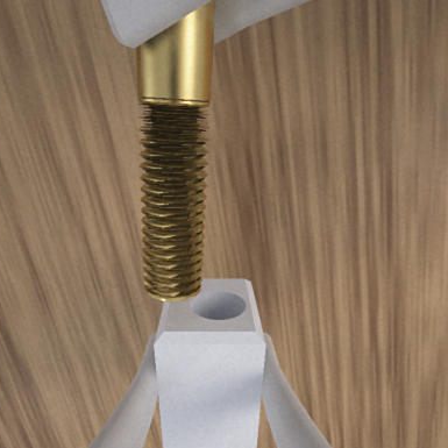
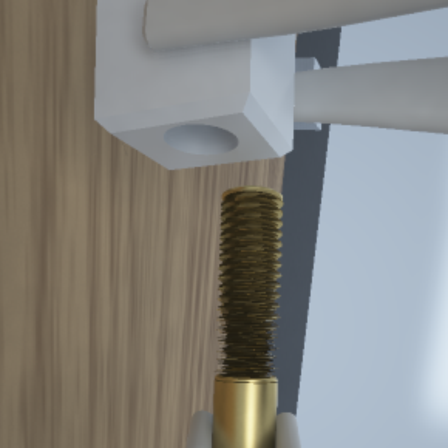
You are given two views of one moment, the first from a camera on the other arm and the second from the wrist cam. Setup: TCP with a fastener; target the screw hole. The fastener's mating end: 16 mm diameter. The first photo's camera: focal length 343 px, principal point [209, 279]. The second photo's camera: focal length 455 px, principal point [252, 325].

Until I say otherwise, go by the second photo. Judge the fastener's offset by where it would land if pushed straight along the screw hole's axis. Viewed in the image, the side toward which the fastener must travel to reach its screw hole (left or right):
Left

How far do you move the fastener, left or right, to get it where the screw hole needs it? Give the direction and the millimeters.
13 mm left

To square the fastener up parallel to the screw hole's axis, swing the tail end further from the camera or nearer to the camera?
further

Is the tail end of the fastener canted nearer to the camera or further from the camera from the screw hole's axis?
nearer

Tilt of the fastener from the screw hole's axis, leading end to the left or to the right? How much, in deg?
right, 0.8°

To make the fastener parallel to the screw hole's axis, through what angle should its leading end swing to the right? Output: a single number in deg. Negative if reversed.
-0.8

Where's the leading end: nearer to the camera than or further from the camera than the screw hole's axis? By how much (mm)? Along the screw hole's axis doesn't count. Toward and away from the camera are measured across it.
further, 8 mm
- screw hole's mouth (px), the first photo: [218, 304]
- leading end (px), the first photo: [173, 288]
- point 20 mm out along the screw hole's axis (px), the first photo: [219, 243]
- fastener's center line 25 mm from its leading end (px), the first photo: [173, 197]
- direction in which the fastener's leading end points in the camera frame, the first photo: [-0.06, 0.89, 0.46]
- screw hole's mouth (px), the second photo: [201, 140]
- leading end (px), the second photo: [252, 196]
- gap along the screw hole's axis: 10 mm
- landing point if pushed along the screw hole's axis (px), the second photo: [253, 156]
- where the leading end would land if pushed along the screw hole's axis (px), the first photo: [174, 318]

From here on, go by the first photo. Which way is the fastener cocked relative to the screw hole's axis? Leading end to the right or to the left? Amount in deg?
left, 3.1°

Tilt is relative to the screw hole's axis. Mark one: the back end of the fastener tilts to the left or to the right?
right
